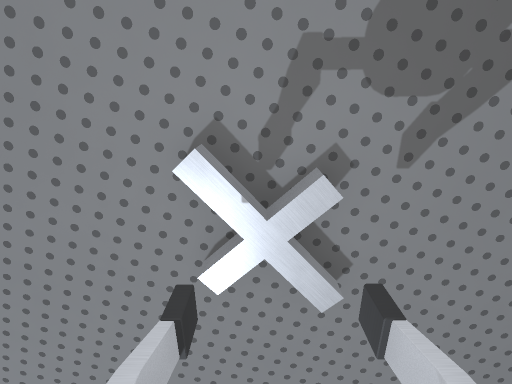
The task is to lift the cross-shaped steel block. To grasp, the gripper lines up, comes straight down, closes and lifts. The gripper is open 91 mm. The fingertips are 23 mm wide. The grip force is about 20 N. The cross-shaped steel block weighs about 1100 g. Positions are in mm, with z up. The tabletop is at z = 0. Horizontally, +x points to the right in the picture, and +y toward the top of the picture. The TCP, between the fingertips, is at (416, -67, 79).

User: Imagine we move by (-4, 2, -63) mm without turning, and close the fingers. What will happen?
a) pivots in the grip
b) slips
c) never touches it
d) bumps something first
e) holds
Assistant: e

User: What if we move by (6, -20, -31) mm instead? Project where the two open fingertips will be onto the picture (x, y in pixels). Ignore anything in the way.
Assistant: (217, 291) and (348, 291)

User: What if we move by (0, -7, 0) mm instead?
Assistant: (197, 313) and (358, 313)
